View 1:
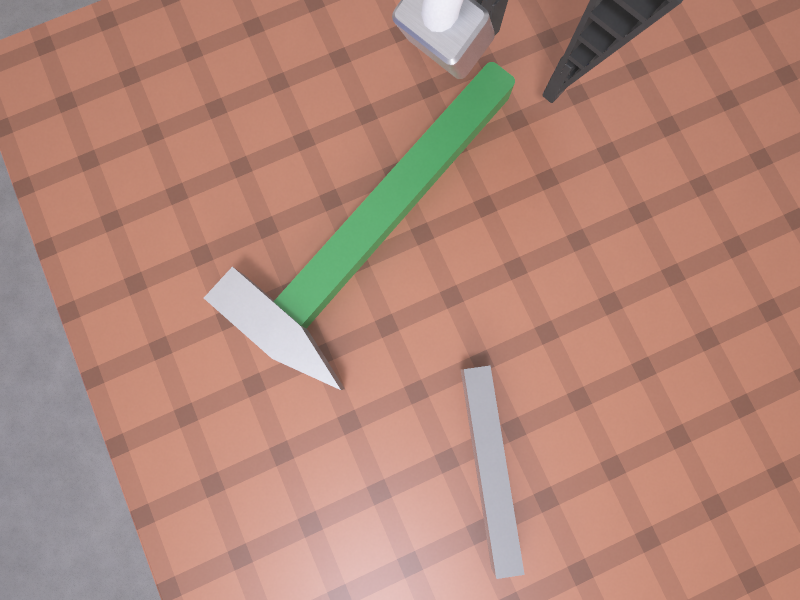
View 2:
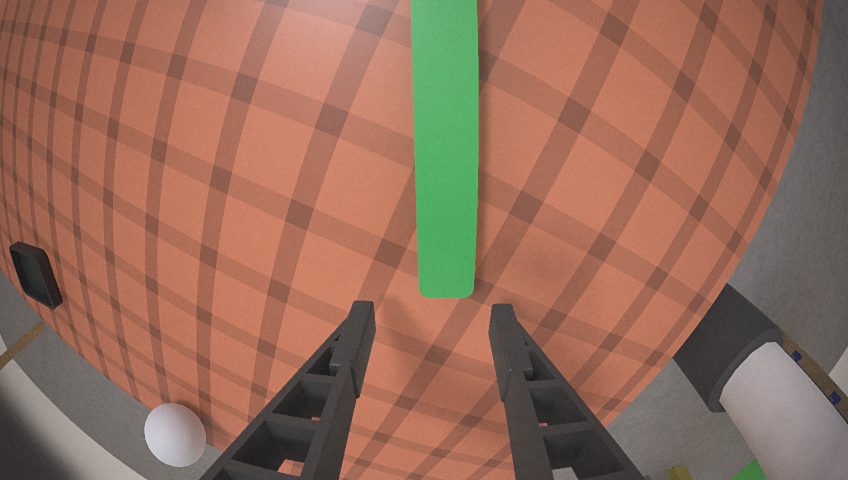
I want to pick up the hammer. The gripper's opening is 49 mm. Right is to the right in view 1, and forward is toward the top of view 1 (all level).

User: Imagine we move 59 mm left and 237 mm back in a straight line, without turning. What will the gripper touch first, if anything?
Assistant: Nothing
